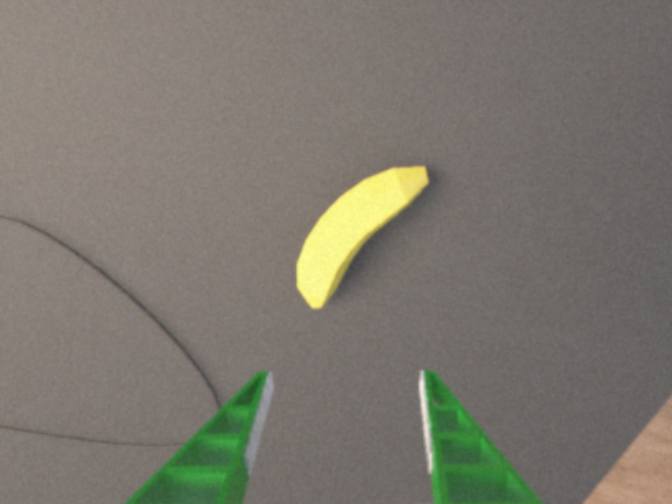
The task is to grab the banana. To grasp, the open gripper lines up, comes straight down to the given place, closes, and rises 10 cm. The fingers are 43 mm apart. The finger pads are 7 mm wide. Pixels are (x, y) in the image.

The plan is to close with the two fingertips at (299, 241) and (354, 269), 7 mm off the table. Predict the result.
It's held firmly, and lifts cleanly.
